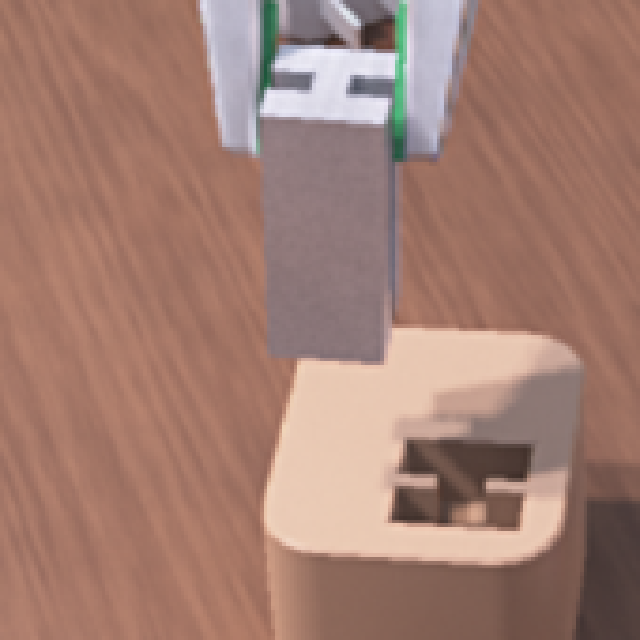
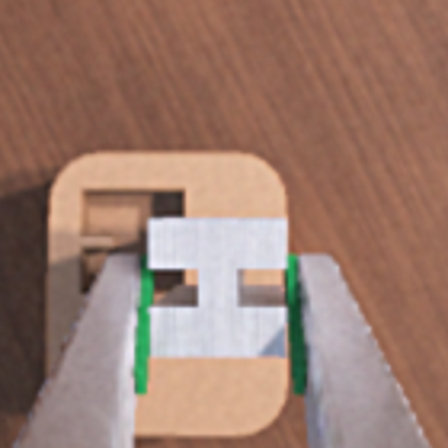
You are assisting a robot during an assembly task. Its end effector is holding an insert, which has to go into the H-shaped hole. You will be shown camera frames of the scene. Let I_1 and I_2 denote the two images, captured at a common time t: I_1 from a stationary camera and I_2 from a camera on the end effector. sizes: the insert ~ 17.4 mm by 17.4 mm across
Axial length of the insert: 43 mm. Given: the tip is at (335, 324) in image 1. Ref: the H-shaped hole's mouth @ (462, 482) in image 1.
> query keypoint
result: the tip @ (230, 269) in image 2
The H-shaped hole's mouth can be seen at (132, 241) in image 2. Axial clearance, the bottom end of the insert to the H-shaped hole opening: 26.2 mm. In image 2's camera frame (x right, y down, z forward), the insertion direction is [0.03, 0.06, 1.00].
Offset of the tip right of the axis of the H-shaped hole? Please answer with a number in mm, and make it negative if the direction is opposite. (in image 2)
19
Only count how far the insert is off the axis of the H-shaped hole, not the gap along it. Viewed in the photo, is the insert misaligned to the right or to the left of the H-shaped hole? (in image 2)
Right
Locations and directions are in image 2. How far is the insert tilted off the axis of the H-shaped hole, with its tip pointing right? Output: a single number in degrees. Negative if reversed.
2
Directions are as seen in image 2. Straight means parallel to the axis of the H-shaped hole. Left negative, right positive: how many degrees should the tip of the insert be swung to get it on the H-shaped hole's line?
-2°
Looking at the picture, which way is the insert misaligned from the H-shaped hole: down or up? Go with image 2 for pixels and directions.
Down
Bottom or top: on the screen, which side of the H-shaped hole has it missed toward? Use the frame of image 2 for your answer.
bottom
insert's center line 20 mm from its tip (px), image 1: (333, 215)
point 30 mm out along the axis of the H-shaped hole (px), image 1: (456, 328)
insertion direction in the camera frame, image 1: [0.06, 0.72, 0.69]
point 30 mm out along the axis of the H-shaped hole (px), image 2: (115, 244)
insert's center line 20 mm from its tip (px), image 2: (225, 276)
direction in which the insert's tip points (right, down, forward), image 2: [0.07, 0.05, 1.00]
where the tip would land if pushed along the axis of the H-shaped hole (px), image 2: (229, 263)
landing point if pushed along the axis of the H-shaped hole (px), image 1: (345, 456)
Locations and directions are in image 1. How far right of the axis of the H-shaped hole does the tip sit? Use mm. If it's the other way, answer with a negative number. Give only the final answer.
-18
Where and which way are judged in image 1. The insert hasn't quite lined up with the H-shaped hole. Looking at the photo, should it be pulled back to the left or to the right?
It should be pulled back to the right.
